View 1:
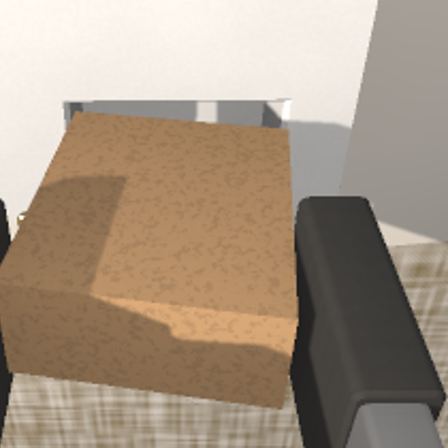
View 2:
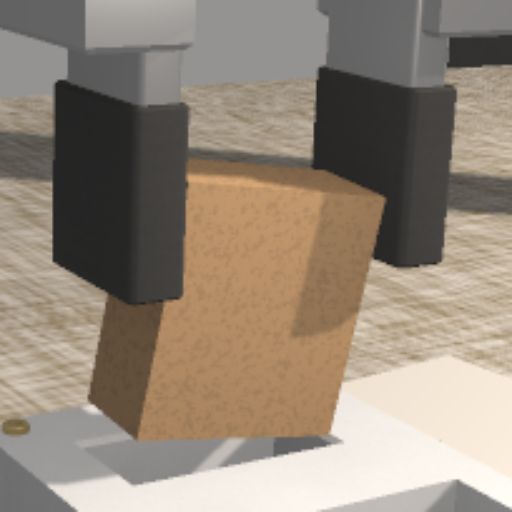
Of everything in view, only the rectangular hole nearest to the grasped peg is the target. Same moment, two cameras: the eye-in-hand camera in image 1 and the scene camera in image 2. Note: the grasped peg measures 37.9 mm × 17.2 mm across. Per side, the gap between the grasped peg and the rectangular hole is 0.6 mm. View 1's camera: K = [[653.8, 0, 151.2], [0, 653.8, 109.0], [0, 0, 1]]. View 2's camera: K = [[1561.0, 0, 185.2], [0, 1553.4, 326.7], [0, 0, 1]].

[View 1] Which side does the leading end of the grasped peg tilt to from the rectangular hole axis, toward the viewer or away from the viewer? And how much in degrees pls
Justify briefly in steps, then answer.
Leading end at x=178, y=159
30 mm back along its center line: x=154, y=279
If it were straight, that would be at x=185, y=289
The difference has a component of 9.5 px toward the viewer
At about 4.63 px/mm, that's 9.5 / 4.63 = 2.1 mm
Its back end leans asin(2.1 / 30) = 4° that way, so its leading end points away from the viewer
Final answer: Away, 4 deg
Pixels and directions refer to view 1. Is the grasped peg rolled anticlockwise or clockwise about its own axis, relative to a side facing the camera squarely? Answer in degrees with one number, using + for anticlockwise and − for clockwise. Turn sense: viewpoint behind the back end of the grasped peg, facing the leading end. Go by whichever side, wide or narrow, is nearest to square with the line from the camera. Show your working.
Across its leading end, its midline runs from x=78, y=150 to x=283, y=169
Square to the camera, that would run from x=78, y=139 to x=280, y=180
So it's rolled about 8° anticlockwise
Final answer: 8
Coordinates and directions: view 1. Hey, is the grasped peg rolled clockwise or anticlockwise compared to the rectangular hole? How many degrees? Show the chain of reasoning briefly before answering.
Across its leading end, its midline runs from x=78, y=150 to x=283, y=169
Matched to the rectangular hole, that would run from x=78, y=151 to x=283, y=168
So it's rolled about 0°
Final answer: 0 deg
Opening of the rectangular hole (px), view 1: x=176, y=145
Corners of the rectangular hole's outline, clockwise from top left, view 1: x=68, y=105, x=285, y=104, x=274, y=182, x=76, y=183
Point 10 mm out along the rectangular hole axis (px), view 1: x=177, y=180
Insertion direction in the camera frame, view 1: [0.00, -0.57, 0.82]
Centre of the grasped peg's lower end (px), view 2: x=209, y=418
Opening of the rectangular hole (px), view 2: x=210, y=442
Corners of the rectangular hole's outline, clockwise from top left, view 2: x=81, y=442, x=276, y=406, x=337, y=441, x=135, y=482
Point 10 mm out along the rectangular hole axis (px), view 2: x=212, y=386
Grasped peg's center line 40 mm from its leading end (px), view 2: x=259, y=188
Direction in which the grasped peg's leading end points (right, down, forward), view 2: [-0.19, 0.94, 0.28]
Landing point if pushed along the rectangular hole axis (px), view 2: x=208, y=442
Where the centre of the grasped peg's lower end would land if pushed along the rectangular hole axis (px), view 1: x=177, y=144
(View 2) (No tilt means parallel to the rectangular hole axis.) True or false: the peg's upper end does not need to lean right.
true
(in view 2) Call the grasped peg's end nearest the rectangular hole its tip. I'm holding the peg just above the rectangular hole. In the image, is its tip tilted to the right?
No
